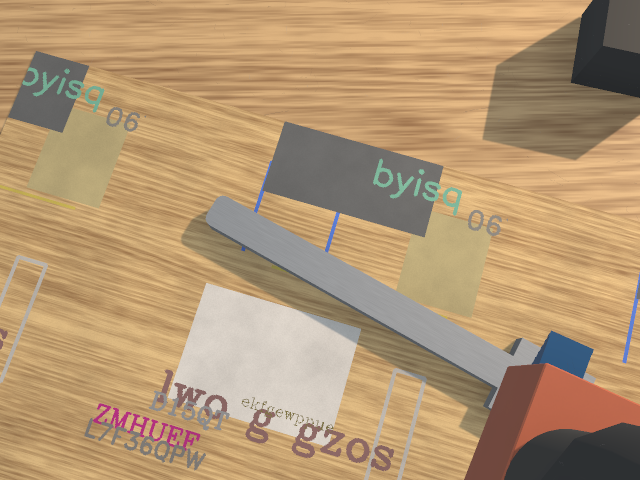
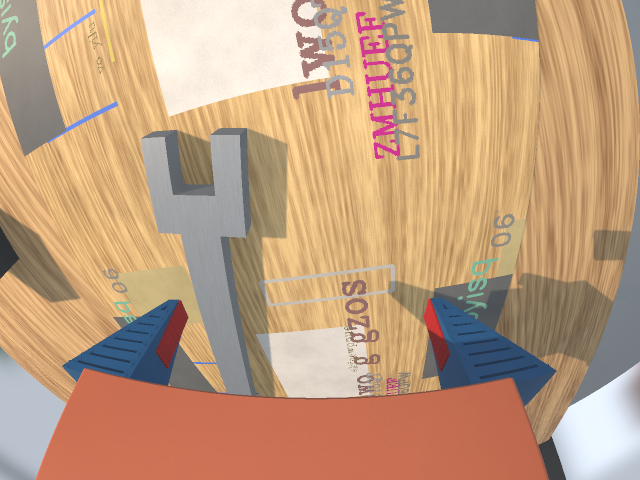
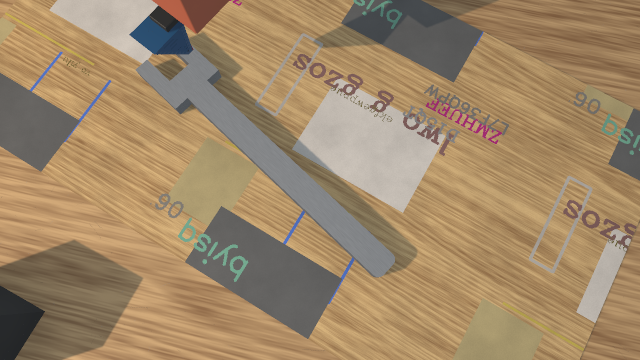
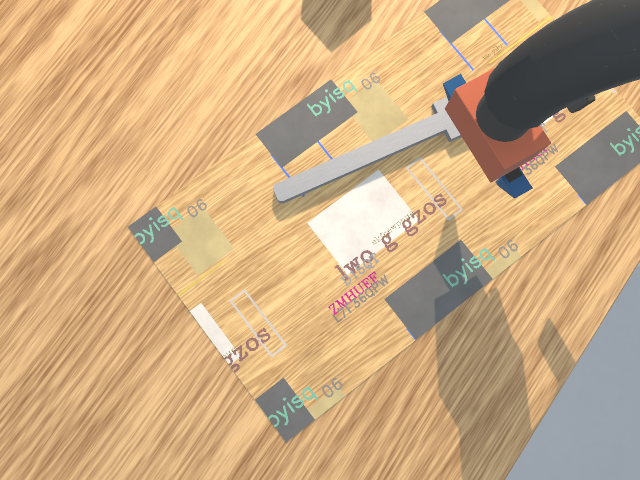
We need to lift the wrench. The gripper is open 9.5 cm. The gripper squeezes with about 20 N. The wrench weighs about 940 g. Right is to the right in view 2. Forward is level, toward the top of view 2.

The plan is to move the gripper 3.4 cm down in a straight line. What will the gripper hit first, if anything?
Nothing
